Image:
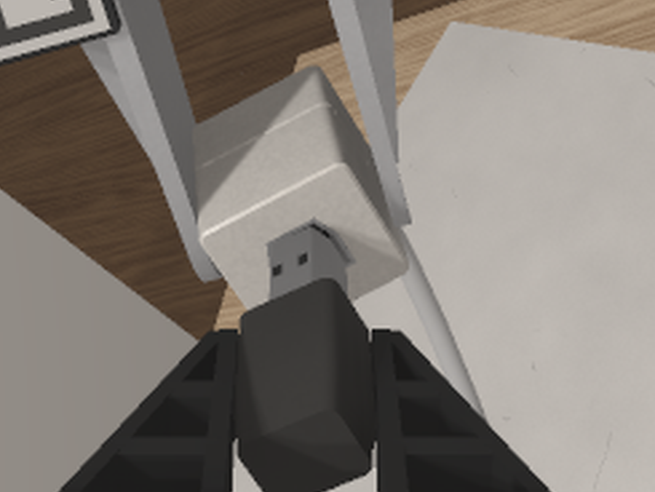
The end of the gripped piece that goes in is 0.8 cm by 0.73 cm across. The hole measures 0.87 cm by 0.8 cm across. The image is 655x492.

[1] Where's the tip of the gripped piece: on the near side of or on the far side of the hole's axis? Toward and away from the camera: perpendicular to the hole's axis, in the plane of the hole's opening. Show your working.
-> Leading end at [304, 255], hole at [306, 255]
Gap along the axis ≈ 1.6 mm
Pushed straight in, it lands at [303, 246]
Its miss has a component of 9.7 px to the near side
Scale that way ≈ 6.36 px/mm
Offset = 9.7 / 6.36 = 1.5 mm
Answer: Near side
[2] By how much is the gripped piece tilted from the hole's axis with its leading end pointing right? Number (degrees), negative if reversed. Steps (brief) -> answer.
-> Leading end at [304, 255]
30 mm back along its center line: [304, 449]
If it were straight, that would be at [343, 451]
The difference has a component of 37.9 px left
At about 9.74 px/mm, that's 37.9 / 9.74 = 3.9 mm
Its tail end leans asin(3.9 / 30) = 7° that way, so its leading end points right
Answer: 7
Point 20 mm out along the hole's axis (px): [331, 375]
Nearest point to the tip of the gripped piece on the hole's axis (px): [308, 264]
